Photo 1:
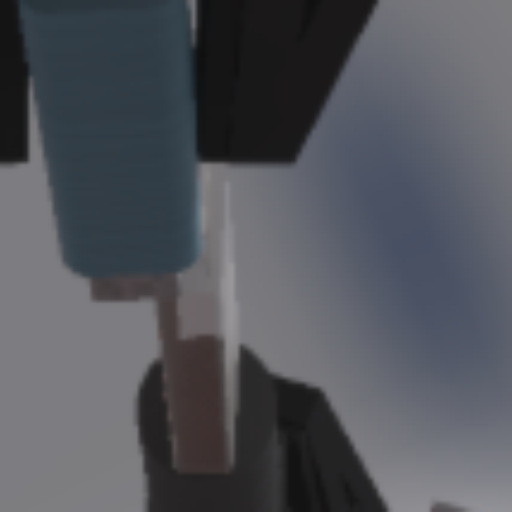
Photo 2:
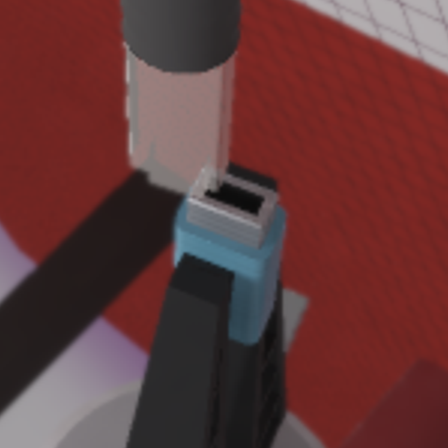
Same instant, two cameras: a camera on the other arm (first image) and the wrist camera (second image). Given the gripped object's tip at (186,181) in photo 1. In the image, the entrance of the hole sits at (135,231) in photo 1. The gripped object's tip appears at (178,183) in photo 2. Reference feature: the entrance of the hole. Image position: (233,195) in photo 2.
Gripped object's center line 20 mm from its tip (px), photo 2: (179,102)
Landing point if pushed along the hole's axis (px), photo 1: (184,147)
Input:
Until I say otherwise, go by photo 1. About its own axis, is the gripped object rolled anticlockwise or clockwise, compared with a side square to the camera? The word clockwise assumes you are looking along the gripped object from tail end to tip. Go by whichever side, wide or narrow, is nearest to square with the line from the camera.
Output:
Anticlockwise
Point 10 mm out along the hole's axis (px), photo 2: (236,157)
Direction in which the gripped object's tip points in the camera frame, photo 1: [-0.10, -0.50, -0.86]
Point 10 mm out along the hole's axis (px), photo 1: (143,304)
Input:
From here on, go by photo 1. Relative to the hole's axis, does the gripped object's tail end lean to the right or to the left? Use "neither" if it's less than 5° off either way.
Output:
neither
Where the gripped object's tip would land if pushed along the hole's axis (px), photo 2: (178,199)
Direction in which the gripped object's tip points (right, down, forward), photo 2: [0.02, 0.58, 0.82]
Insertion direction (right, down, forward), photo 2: [0.01, 0.58, 0.82]
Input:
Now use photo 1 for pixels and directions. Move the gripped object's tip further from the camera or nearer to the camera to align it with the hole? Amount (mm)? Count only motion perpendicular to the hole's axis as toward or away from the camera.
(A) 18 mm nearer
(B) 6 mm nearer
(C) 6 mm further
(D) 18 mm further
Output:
B
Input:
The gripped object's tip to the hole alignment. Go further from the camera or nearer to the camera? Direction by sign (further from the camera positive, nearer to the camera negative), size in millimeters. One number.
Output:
-6
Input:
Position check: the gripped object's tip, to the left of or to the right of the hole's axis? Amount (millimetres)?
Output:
4 mm right
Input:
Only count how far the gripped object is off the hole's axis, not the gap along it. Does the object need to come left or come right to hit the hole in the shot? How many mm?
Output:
Left, 4 mm
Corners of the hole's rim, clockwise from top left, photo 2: (210,176), (264,197), (256,215), (201,193)
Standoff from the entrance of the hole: 4 mm
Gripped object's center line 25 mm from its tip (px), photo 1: (201,348)
